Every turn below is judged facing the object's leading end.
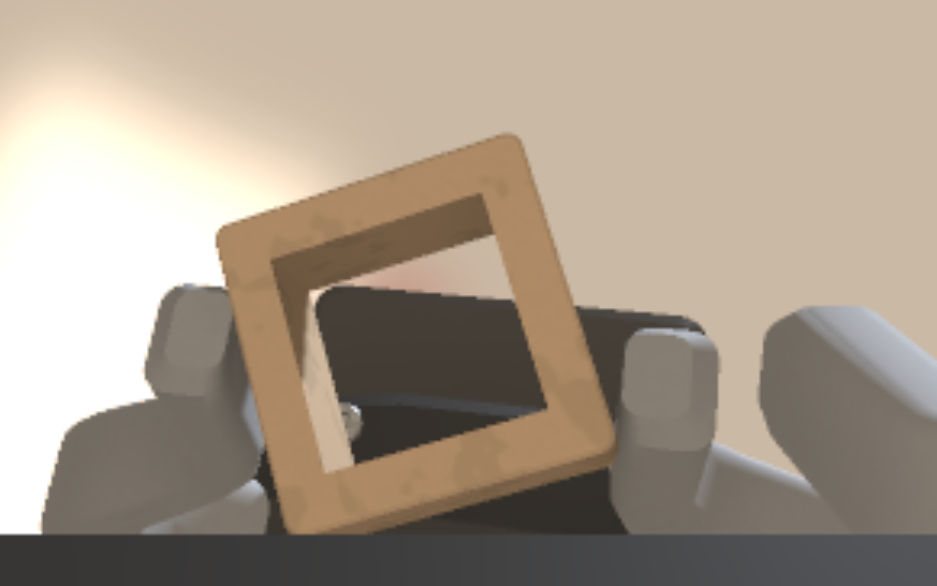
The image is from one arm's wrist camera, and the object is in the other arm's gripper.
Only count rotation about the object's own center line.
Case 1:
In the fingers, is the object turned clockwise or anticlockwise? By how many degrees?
anticlockwise, 22.2°

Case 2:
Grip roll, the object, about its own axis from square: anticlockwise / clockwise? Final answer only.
anticlockwise
